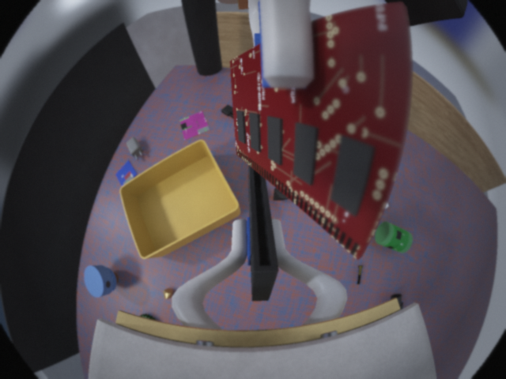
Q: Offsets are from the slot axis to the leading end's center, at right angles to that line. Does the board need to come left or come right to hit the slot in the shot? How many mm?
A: Left, 6.6 mm

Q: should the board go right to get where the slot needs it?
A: no

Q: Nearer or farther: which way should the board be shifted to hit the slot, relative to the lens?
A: Farther

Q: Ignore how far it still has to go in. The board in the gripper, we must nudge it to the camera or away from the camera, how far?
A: Away from the camera, 11.7 mm.

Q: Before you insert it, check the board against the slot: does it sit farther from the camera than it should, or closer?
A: Closer

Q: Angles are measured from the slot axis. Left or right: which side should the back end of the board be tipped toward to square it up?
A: Right

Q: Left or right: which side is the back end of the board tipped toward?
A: Left

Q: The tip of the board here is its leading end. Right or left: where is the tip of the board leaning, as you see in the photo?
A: right

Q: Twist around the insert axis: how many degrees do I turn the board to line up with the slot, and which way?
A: 23°, clockwise

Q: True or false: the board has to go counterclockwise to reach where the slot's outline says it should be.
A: False.

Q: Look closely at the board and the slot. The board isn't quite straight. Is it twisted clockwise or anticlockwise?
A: anticlockwise

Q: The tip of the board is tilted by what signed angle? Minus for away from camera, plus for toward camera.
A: +7°

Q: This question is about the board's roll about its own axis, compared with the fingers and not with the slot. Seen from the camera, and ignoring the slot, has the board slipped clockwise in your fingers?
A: No

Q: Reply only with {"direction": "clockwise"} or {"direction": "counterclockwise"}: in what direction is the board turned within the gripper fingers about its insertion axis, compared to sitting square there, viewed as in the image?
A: {"direction": "counterclockwise"}
